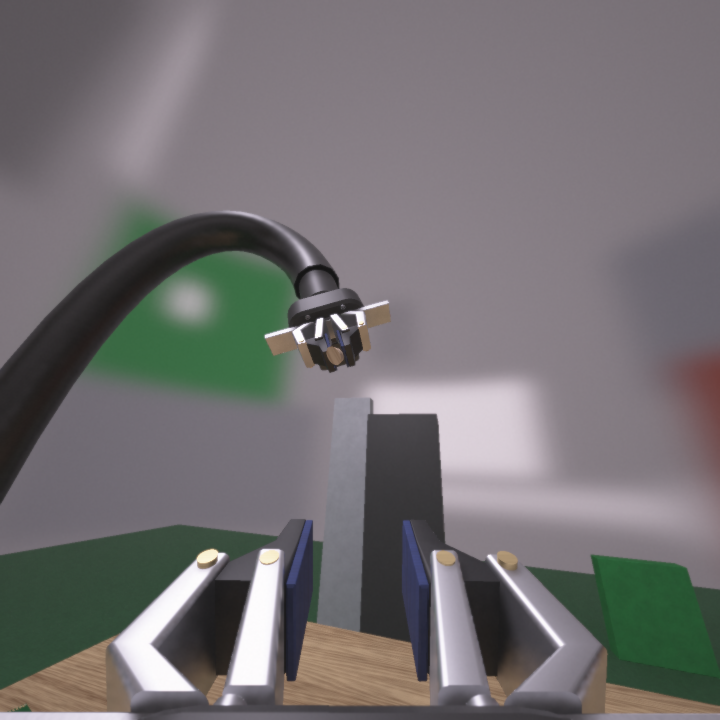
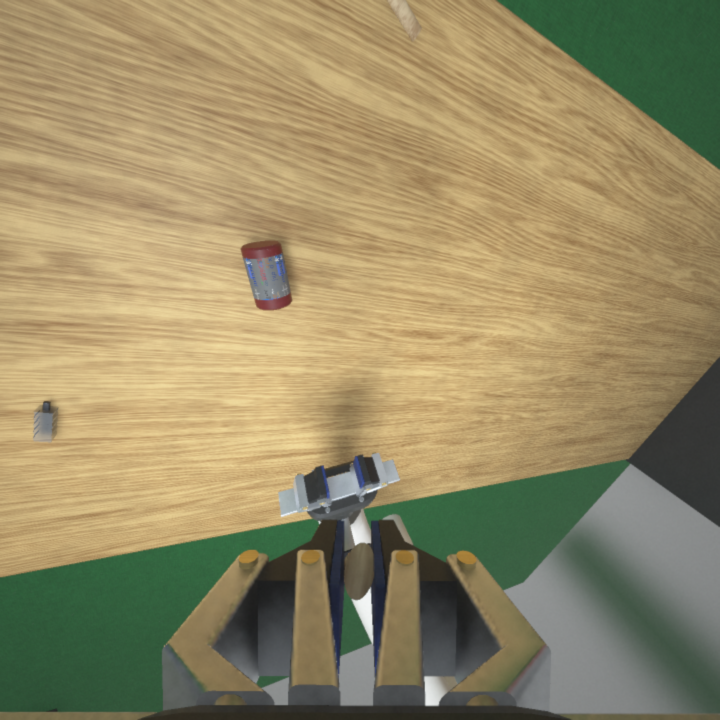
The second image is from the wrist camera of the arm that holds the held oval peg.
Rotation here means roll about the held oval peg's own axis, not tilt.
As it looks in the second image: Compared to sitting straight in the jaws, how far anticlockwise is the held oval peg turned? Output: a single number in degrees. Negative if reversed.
-12.0
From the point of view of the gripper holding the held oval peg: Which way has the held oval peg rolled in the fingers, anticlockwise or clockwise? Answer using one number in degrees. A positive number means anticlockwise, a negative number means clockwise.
-12.0
